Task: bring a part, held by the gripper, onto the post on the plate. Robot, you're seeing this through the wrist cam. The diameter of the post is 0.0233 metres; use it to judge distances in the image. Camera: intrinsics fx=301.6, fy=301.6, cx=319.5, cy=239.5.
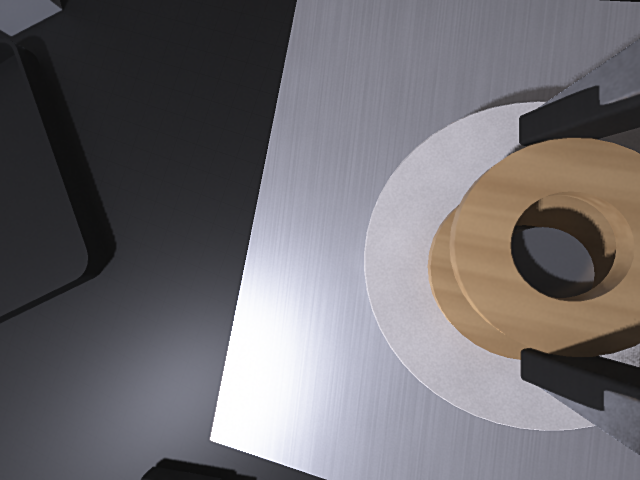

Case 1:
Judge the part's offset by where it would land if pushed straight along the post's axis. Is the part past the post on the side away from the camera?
Yes
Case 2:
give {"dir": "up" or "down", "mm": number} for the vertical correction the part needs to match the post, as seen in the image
{"dir": "down", "mm": 6.8}
